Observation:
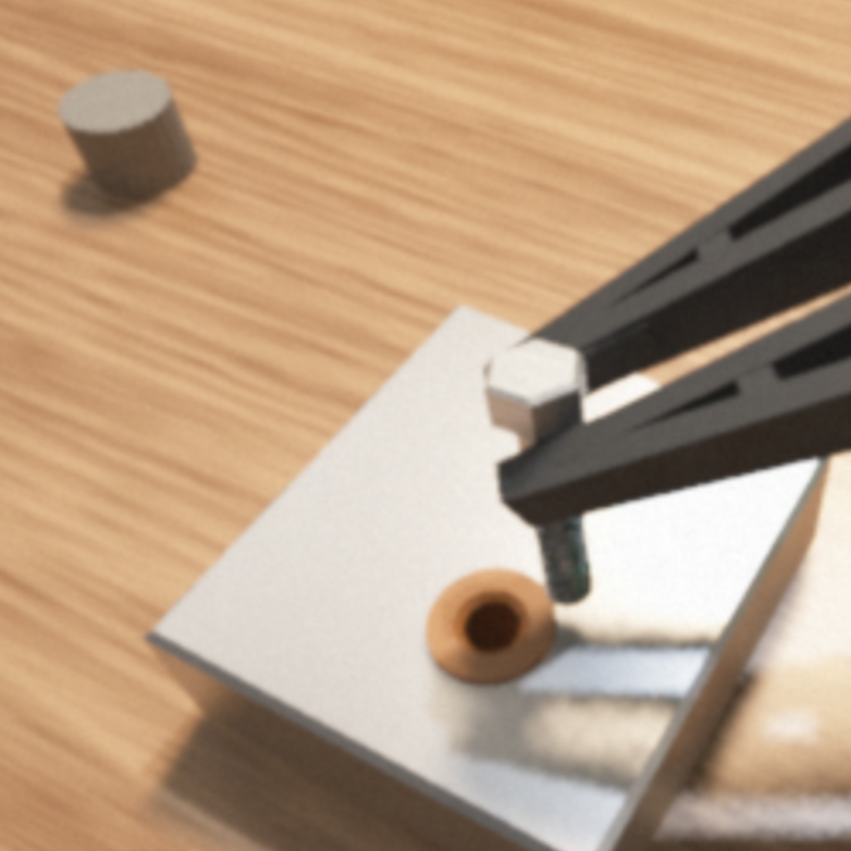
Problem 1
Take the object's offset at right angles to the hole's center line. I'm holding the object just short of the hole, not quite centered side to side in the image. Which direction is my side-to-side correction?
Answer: Leftward.
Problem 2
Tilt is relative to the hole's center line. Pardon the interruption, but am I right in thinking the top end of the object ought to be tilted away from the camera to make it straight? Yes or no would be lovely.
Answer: No
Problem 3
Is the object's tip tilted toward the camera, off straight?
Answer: Yes.
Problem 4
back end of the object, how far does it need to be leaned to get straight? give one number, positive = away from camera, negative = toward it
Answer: -10°
